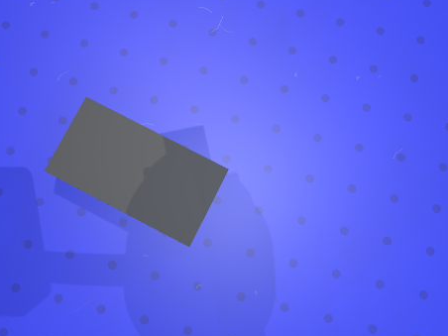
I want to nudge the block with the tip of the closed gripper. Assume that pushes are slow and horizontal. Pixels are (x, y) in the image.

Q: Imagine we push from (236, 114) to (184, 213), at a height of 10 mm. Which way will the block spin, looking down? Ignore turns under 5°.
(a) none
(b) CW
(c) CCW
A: b
